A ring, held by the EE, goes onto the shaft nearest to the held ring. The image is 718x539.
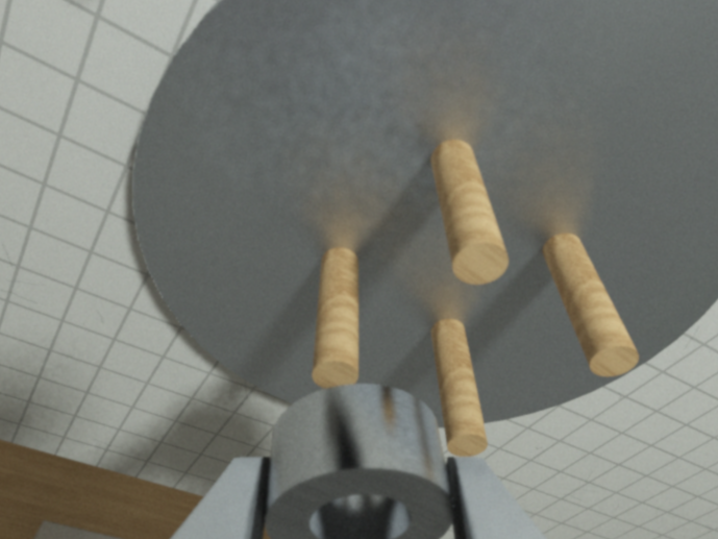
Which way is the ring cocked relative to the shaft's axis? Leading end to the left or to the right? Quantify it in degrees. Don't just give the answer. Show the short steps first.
Leading end at (355, 437)
10 mm back along its center line: (358, 479)
If it were straight, that would be at (355, 480)
The difference has a component of 2.6 px to the right
At about 4.74 px/mm, that's 2.6 / 4.74 = 0.5 mm
Its rear end leans asin(0.5 / 10) = 3° that way, so its leading end points to the left
Final answer: 3° left

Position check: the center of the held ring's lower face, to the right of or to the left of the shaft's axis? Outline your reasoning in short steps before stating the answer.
Leading end at (355, 437), shaft at (335, 375)
Gap along the axis ≈ 16.9 mm
Pushed straight on, it lands at (355, 376)
Its miss has a component of 20.7 px to the right
Scale that way ≈ 4.01 px/mm
Offset = 20.7 / 4.01 = 5.2 mm
Final answer: right

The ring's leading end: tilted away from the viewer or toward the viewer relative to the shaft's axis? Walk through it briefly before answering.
Leading end at (355, 437)
10 mm back along its center line: (358, 479)
If it were straight, that would be at (355, 480)
The difference has a component of 1.1 px toward the viewer
At about 2.47 px/mm, that's 1.1 / 2.47 = 0.4 mm
Its rear end leans asin(0.4 / 10) = 2° that way, so its leading end points away from the viewer
Final answer: away
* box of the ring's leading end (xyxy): [272, 382, 437, 483]
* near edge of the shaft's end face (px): (335, 360)
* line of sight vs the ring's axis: 56°
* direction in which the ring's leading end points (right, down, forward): [-0.06, -0.58, 0.82]
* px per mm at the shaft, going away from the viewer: 2.5
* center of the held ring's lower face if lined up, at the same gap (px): (332, 437)
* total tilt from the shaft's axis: 4°
